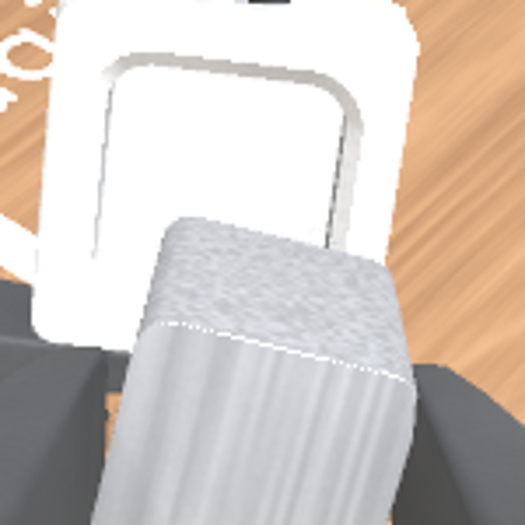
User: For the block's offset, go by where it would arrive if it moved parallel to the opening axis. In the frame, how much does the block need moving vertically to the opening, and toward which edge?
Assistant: 9.0 mm, toward the top edge

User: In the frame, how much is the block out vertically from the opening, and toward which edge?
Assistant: 9.0 mm, toward the bottom edge

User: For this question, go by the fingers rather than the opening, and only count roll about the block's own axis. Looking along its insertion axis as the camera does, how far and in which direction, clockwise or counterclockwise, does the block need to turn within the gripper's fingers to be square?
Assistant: It needs to turn 11° counterclockwise in the fingers.

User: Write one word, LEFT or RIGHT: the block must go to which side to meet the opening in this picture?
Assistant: LEFT

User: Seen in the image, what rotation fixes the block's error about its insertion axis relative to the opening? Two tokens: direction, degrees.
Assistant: anticlockwise 7
